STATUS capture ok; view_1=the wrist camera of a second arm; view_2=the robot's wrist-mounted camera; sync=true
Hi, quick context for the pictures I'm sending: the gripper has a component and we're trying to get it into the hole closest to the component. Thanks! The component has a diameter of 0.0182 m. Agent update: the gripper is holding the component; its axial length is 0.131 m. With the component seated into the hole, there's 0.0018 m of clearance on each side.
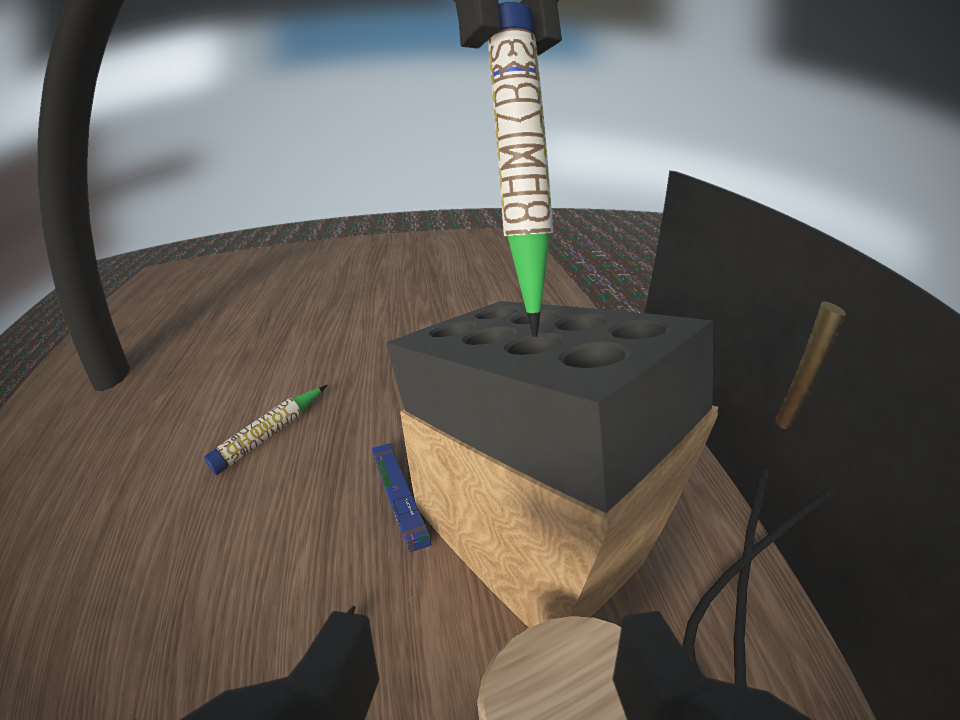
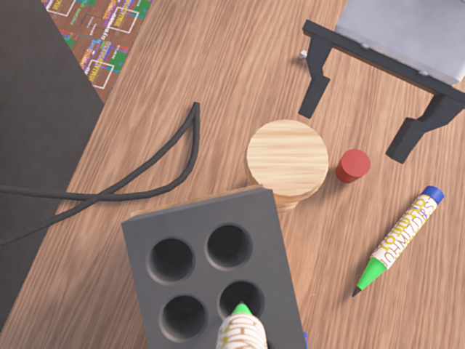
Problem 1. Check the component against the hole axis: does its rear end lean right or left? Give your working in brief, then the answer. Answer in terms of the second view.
Leading end at [241, 303]
30 mm back along its center line: [241, 327]
If it were straight, that would be at [249, 326]
The difference has a component of 7.9 px left
At about 2.42 px/mm, that's 7.9 / 2.42 = 3.3 mm
Its rear end leans asin(3.3 / 30) = 6° that way, so its leading end points right
Answer: Left
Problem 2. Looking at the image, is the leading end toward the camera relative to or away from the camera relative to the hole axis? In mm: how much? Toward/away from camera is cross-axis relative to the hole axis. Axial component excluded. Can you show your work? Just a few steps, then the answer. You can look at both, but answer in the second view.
The second view: leading end at [241, 303], hole at [241, 303]
The first view: leading end at [535, 336], hole at [534, 343]
Let g be the gap along the axis, d the offset away from the second view's camera, and s the offset to the right in the second view
s ≈ 0.2 mm
In the second view it looks 0.1 mm out along the axis: 0.33 g + 0.94 d = 0.1
In the first view it looks 2.6 mm out along the axis: 0.95 g + 0.2 d - 0.23 s = 2.6
Solving: g = 3.0 mm, d = -0.9 mm
Answer: Toward, 0.9 mm
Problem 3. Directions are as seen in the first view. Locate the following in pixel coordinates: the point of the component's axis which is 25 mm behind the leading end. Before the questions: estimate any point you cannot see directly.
[531, 271]
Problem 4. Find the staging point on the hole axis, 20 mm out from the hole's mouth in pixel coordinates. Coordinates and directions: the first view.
[526, 293]
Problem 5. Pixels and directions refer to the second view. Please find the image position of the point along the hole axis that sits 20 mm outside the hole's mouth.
[246, 317]
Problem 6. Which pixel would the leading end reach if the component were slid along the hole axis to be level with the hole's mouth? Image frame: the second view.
[240, 301]
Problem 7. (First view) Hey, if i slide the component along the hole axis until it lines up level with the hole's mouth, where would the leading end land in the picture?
[536, 343]
